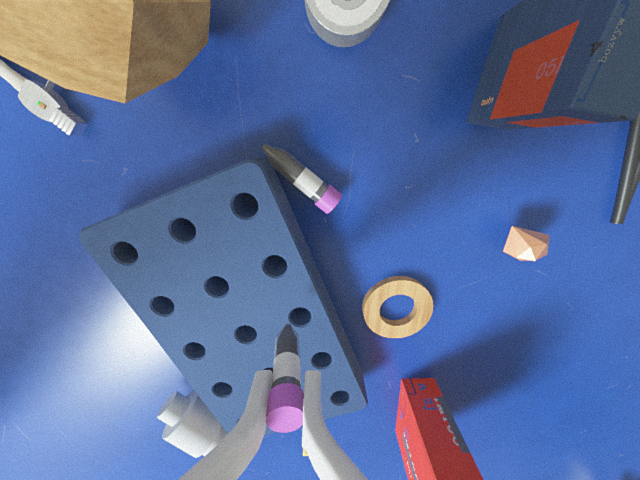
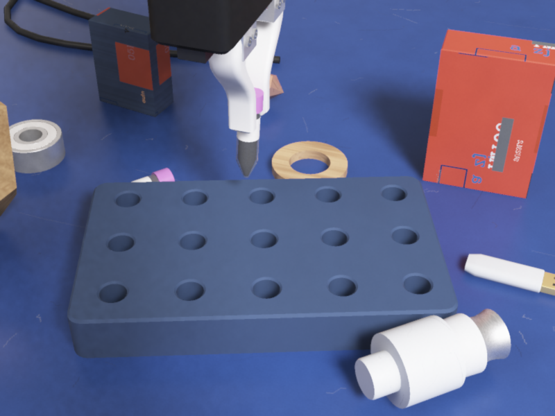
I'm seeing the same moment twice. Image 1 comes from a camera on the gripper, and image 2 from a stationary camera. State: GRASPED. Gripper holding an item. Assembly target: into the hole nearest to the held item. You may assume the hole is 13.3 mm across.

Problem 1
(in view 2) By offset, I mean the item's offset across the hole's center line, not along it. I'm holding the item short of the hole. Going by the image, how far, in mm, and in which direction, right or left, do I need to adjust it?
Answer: 8 mm, right
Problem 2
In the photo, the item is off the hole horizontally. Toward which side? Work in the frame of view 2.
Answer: The left side
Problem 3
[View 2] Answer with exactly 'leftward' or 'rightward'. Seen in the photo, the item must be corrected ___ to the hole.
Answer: rightward
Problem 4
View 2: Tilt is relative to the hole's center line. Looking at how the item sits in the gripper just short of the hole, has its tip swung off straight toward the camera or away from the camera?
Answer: Its tip has swung 5° toward the camera.
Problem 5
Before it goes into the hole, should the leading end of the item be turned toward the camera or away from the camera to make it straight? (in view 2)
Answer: away
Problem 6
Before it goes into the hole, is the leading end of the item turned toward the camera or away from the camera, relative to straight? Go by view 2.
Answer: toward
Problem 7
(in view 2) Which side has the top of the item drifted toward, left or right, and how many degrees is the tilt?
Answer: Right, 3°
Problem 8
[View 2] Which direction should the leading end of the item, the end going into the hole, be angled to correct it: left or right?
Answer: right
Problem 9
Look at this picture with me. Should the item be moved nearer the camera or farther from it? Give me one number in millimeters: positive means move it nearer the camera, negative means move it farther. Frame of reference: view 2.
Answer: -3 mm
